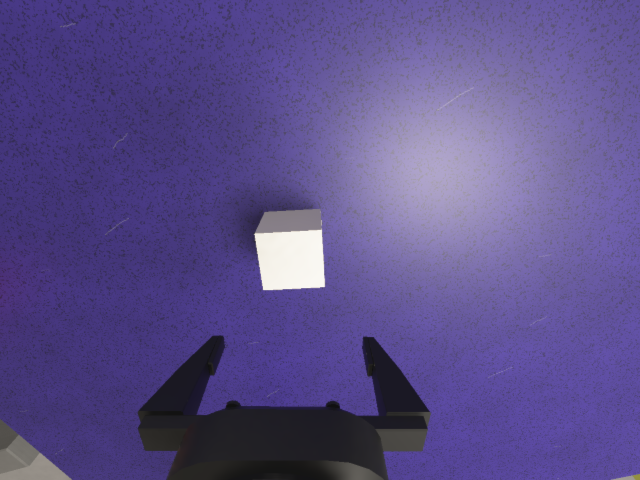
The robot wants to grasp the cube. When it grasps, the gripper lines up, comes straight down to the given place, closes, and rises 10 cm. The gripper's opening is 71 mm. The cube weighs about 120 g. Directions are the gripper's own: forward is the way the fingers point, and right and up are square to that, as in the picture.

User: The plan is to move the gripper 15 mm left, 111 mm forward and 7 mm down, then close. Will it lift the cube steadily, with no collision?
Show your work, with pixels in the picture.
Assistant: Open fingertips: [243, 254] and [326, 255]
Their height above the table: 35 mm
Way in: clear.
The fingers overlap it by 16 mm from their tips.
Width at the pads: 51 mm
Once gripped, the pads press on it head-on.
Weight: about 120 g
Center of mass: [293, 247], 3 mm horizontally from the middle of where it's gripped
The pads can hold that.
Answer: Yes

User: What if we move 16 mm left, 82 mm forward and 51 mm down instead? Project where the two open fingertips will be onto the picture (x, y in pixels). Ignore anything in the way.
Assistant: [239, 317] and [325, 318]

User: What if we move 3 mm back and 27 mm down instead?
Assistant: [228, 382] and [359, 383]
